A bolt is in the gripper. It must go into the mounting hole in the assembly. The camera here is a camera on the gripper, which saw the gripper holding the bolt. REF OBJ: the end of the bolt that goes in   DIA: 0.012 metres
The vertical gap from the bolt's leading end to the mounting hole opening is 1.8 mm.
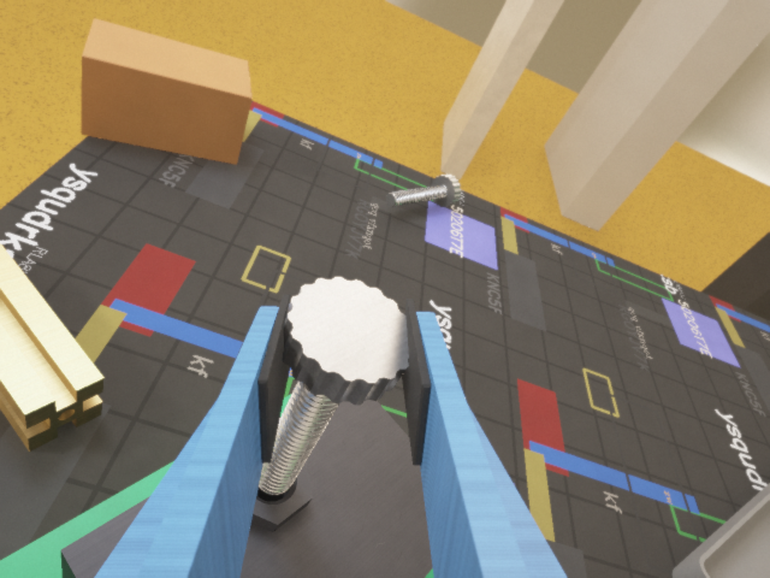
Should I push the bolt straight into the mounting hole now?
Yes. It's lined up and straight, so push it straight in.
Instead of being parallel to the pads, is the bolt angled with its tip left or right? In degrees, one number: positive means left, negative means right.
17.4
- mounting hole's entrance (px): [272, 479]
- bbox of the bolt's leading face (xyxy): [255, 458, 292, 495]
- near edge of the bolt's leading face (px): [265, 493]
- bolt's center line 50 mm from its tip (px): [322, 385]
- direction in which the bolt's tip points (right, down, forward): [-0.37, 0.67, 0.64]
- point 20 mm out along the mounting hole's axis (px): [289, 448]
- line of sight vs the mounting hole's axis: 27.2°
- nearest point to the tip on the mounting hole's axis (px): [273, 476]
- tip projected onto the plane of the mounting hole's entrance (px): [272, 479]
